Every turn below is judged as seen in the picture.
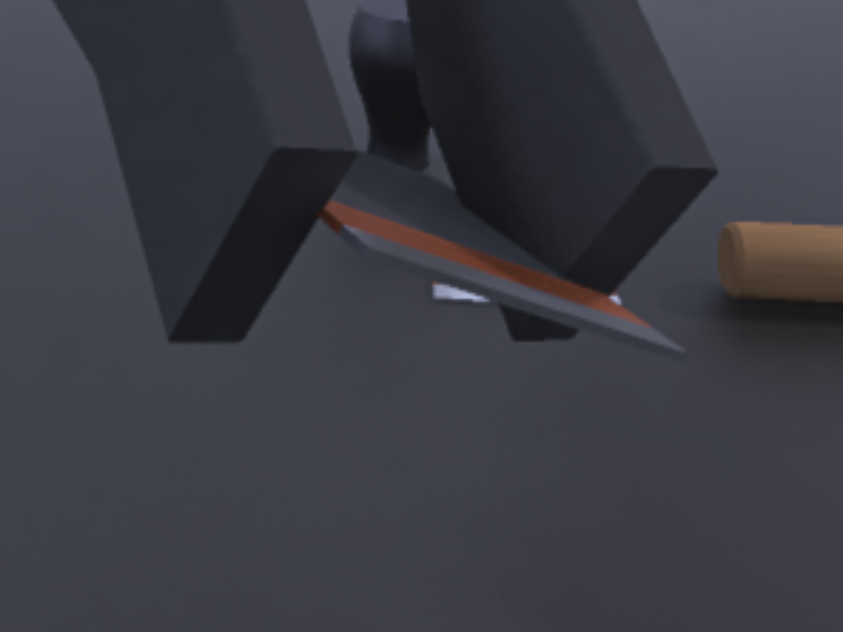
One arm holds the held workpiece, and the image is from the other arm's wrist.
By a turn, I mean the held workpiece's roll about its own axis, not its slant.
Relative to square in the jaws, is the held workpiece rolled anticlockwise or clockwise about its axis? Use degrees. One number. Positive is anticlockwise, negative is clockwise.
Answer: -15
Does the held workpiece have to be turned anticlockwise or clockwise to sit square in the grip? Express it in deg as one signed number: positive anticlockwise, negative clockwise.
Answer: 15
